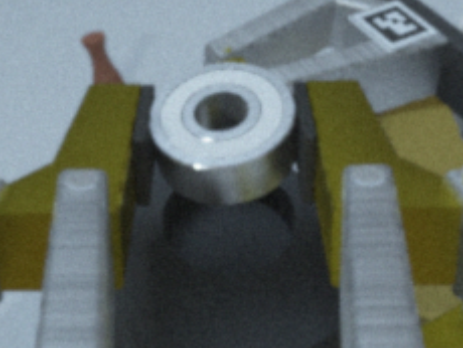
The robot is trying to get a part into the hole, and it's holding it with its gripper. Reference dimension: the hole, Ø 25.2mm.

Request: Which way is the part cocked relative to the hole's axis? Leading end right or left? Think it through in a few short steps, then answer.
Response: Leading end at (227, 147)
10 mm back along its center line: (220, 106)
If it were straight, that would be at (226, 105)
The difference has a component of 6.5 px left
At about 6.11 px/mm, that's 6.5 / 6.11 = 1.1 mm
Its tail end leans asin(1.1 / 10) = 6° that way, so its leading end points right
So: Right

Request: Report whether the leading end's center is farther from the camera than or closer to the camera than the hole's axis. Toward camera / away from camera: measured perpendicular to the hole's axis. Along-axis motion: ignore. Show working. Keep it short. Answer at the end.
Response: Leading end at (227, 147), hole at (228, 217)
Gap along the axis ≈ 20.9 mm
Pushed straight in, it lands at (228, 226)
Its miss has a component of 8.8 px closer to the camera
Scale that way ≈ 4.33 px/mm
Offset = 8.8 / 4.33 = 2.0 mm
So: Closer

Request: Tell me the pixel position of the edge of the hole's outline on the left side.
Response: (161, 218)

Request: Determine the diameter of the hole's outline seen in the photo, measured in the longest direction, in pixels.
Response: 134 px

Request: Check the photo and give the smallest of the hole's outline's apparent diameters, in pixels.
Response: 107 px

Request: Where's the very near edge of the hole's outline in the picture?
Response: (229, 274)

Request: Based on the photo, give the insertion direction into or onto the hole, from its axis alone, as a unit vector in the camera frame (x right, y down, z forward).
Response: [0.02, 0.79, 0.61]

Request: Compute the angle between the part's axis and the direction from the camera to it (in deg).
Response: 43°
